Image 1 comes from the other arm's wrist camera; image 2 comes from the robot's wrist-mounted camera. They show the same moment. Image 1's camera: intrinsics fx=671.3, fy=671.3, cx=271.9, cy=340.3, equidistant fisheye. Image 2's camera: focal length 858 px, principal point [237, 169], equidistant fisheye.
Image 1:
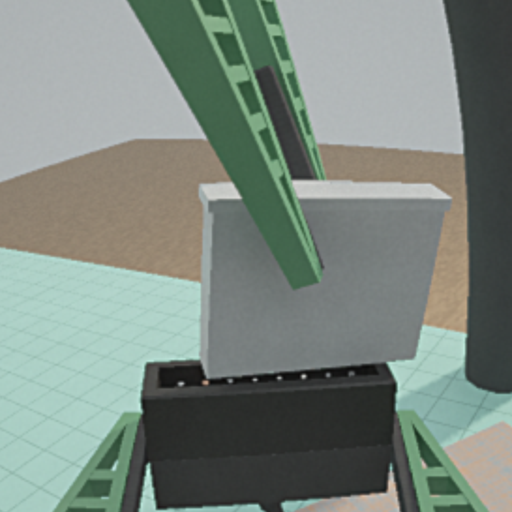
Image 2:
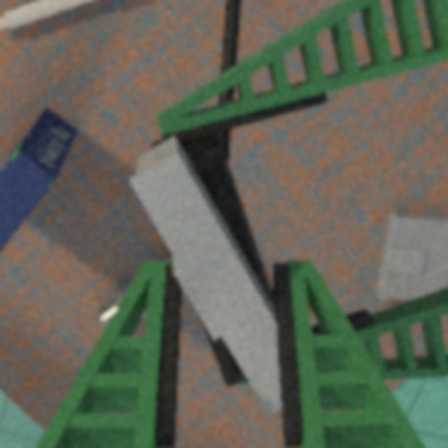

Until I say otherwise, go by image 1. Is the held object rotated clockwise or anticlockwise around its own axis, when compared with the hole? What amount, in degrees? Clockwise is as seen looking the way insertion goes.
anticlockwise, 10°

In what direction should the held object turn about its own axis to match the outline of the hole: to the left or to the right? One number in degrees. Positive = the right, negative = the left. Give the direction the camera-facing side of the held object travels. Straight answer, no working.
-10

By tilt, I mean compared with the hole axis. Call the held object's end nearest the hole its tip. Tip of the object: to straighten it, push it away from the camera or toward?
Toward

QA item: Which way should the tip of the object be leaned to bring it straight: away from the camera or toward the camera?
The tip should be leaned 4° toward the camera.

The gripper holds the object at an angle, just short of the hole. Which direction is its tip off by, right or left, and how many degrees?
Left, 5 degrees

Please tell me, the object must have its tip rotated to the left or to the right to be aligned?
To the right.

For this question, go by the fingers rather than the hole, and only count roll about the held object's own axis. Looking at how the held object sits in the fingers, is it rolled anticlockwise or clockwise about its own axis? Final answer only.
anticlockwise

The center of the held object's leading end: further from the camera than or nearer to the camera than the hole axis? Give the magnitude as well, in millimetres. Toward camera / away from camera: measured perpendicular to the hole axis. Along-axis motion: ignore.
further, 0.2 mm

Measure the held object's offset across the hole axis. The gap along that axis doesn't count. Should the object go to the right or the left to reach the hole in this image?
The left

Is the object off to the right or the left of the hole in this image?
The right
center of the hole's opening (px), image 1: [267, 371]
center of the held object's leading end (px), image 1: [310, 359]
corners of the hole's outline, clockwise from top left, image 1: [158, 367], [369, 354], [379, 374], [156, 388]
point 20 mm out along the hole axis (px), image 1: [264, 259]
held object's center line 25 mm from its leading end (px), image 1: [327, 219]
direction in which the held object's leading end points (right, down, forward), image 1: [-0.08, 0.86, 0.51]
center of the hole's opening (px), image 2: [222, 275]
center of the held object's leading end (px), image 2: [212, 240]
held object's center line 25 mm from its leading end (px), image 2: [223, 281]
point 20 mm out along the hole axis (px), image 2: [225, 323]
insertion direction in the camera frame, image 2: [-0.05, -0.25, 0.97]
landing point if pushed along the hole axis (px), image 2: [211, 236]
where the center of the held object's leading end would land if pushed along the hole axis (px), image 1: [310, 370]
